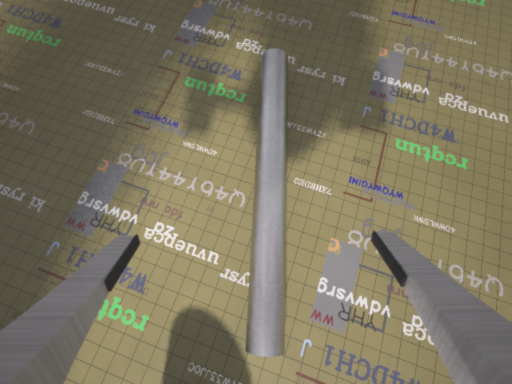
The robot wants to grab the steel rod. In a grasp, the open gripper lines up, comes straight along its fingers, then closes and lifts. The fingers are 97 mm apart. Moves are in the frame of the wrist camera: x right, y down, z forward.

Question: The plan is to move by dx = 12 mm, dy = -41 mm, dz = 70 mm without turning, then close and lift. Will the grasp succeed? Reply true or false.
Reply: true
